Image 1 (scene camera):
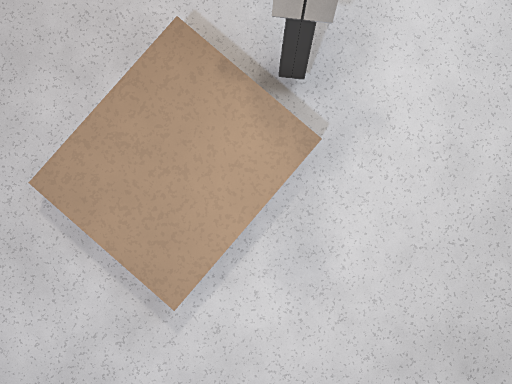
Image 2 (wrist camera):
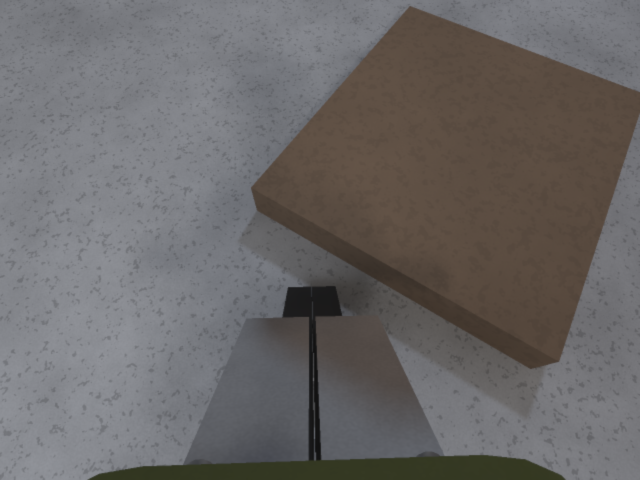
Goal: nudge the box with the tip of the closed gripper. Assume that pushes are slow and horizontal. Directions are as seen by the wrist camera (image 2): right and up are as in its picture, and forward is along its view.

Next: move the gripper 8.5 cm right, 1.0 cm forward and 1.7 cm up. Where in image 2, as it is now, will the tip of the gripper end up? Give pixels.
[480, 267]

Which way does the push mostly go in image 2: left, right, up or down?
right

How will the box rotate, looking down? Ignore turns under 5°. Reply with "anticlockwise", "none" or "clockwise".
anticlockwise
